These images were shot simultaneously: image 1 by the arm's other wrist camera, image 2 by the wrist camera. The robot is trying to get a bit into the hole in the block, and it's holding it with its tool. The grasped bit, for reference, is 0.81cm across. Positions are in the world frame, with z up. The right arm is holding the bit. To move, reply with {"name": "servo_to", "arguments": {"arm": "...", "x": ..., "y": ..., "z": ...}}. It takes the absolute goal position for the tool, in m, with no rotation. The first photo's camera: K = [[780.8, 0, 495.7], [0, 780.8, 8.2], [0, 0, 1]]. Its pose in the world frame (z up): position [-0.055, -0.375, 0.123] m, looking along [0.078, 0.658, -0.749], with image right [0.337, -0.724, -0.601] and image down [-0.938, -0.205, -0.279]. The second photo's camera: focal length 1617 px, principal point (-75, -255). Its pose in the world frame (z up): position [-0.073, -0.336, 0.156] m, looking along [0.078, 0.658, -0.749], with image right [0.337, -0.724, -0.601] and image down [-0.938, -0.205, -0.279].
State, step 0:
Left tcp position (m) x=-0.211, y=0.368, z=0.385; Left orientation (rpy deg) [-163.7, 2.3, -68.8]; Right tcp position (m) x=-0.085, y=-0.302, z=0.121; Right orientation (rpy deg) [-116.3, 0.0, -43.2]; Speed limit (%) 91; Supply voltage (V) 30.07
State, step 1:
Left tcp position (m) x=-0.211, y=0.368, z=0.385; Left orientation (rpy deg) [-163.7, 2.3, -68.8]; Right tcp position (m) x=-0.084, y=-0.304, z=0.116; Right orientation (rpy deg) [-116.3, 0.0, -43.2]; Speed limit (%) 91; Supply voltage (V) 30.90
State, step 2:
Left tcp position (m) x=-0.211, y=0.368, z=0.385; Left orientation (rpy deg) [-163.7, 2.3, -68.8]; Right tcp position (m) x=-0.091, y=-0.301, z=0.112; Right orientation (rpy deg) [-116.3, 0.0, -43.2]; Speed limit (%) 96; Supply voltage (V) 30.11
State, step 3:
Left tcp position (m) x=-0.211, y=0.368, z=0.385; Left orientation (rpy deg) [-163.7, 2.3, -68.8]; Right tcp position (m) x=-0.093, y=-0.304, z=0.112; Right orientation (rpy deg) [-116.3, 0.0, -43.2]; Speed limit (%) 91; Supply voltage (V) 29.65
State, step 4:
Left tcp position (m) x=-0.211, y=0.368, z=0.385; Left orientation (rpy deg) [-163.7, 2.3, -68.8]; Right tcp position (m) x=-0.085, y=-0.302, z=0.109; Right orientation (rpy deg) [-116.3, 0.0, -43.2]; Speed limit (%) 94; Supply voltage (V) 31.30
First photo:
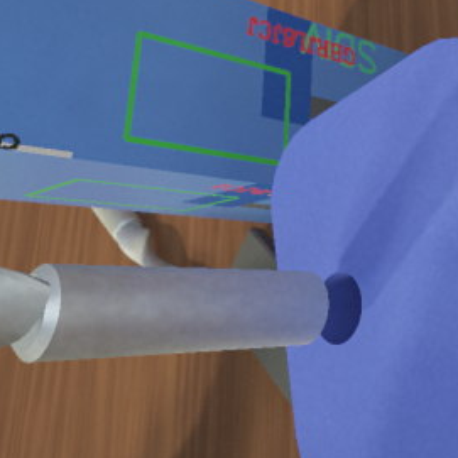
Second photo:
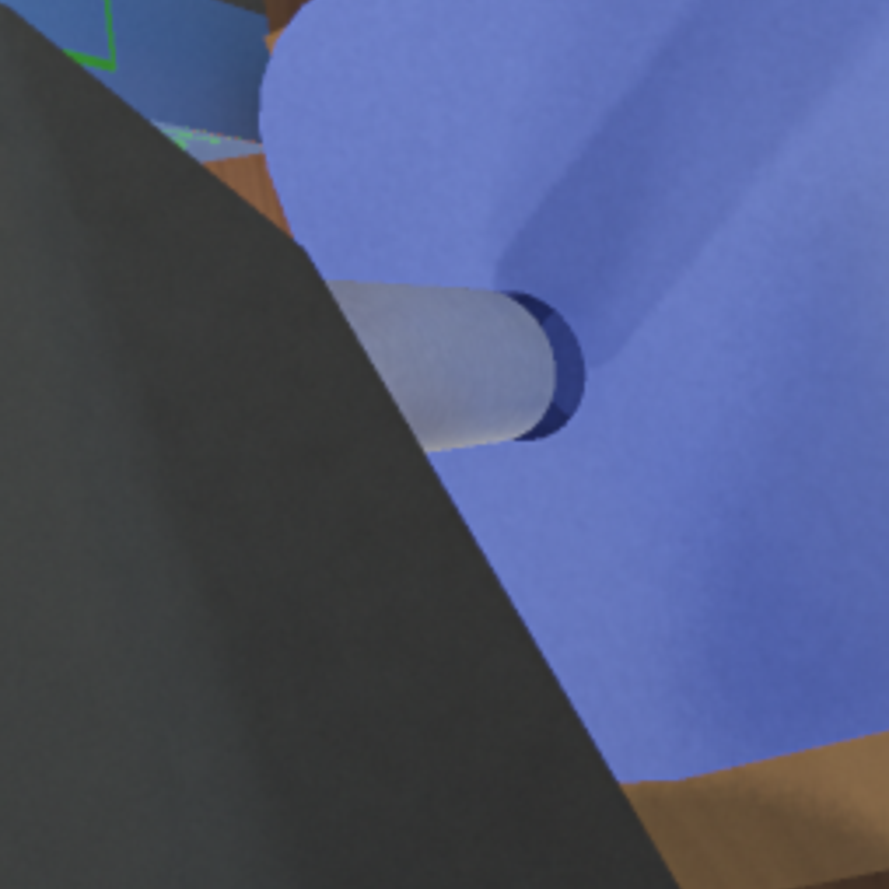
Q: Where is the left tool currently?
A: x=-0.211, y=0.368, z=0.385
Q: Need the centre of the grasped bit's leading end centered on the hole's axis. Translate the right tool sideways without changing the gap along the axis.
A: {"name": "servo_to", "arguments": {"arm": "right", "x": -0.085, "y": -0.302, "z": 0.109}}
